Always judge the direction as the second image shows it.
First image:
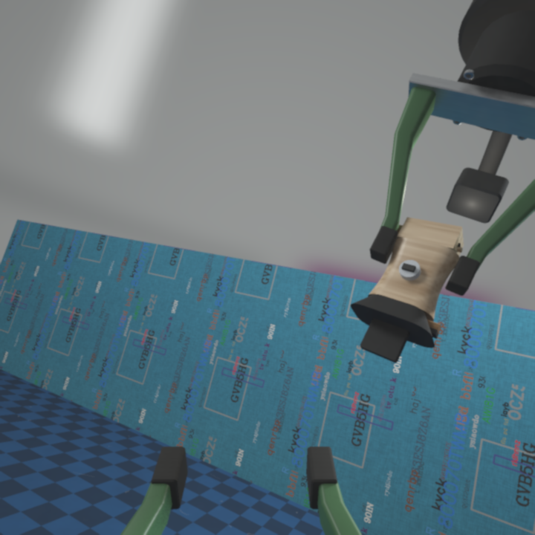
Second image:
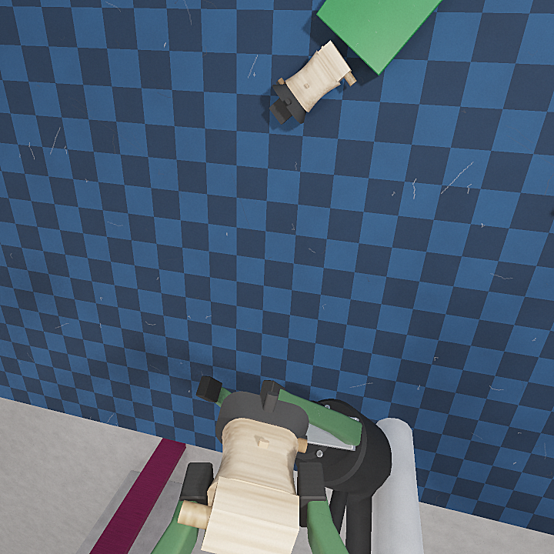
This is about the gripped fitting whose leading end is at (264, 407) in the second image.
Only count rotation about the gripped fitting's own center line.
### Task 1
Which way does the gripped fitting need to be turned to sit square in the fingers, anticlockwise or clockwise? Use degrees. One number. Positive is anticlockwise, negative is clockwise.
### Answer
15
